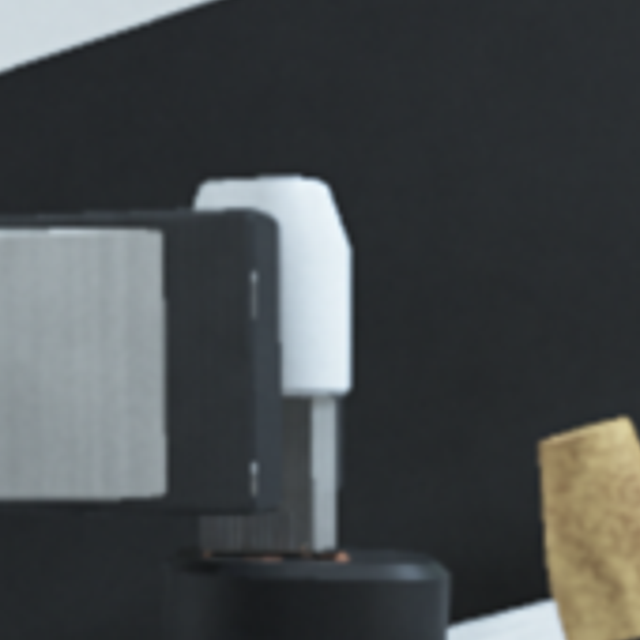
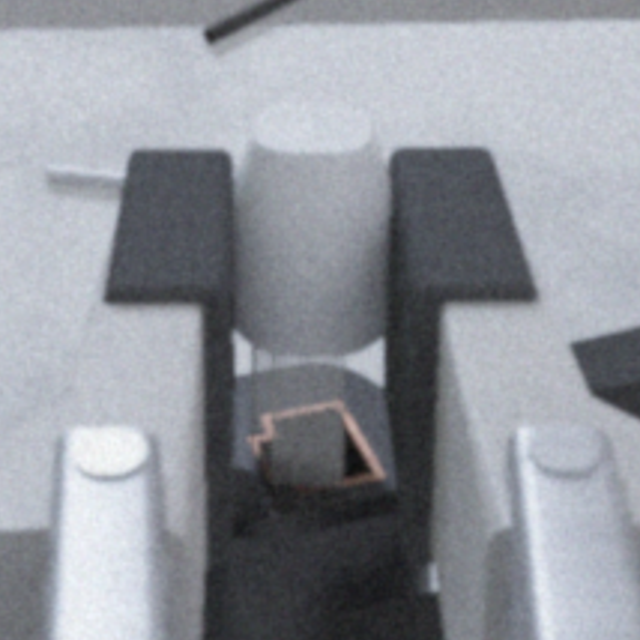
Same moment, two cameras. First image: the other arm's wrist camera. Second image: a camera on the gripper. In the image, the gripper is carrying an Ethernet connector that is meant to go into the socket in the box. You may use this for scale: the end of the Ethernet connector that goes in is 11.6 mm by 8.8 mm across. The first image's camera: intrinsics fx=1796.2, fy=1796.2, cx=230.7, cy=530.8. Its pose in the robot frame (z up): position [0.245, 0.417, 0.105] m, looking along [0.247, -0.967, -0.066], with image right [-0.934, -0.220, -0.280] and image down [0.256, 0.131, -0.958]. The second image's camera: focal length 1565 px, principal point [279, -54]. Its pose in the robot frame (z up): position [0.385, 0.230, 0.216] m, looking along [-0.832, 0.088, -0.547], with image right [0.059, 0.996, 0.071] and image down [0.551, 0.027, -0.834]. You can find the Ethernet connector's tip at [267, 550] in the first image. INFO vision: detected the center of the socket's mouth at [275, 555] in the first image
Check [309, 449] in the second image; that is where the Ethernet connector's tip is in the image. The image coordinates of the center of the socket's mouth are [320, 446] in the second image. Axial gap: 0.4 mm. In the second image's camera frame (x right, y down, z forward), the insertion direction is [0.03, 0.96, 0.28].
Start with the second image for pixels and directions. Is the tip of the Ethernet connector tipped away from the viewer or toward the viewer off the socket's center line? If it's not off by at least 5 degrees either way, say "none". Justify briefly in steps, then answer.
If it were straight, the Ethernet connector would be seen about 56° from end-on
It's seen about 54° from end-on
Its rear end leans 56 - 54 = 2° toward the viewer, so its tip points away from the viewer
Answer: none
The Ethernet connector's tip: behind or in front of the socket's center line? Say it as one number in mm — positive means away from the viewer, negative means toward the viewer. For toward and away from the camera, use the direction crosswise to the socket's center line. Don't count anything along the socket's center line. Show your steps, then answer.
The second image: tip at [309, 449], socket at [320, 446]
The first image: tip at [267, 550], socket at [275, 555]
Let g be the gap along the axis, d the offset away from the second image's camera, and s the offset to the right in the second image
s ≈ -1.1 mm
In the second image it looks -0.3 mm out along the axis: 0.83 g + 0.56 d = -0.3
In the first image it looks -0.8 mm across the axis (right is positive): 0.96 d - 0.27 s = -0.8
Solving: g = 0.4 mm, d = -1.1 mm
Answer: -1.1
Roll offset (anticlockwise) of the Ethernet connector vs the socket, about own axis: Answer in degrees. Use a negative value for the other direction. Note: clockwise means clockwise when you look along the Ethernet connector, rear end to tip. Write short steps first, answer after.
Across its tip, its midline runs from [264, 448] to [354, 451]
Matched to the socket, that would run from [266, 457] to [351, 442]
So it's rolled about 20° clockwise
Answer: -20
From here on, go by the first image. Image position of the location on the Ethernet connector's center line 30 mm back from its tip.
[264, 237]
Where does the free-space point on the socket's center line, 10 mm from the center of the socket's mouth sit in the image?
[278, 451]
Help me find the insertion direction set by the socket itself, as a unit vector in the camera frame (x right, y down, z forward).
[-0.03, 1.00, 0.06]
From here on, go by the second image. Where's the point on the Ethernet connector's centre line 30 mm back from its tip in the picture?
[312, 173]
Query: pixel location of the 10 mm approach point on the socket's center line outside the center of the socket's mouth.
[318, 356]
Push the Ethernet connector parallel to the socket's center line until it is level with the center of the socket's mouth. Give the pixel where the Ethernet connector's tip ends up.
[309, 453]
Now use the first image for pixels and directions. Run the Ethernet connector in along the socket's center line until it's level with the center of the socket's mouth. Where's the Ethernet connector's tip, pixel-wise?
[267, 554]
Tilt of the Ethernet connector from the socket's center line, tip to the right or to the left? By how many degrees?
right, 2 degrees
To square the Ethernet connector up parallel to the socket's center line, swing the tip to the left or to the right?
left
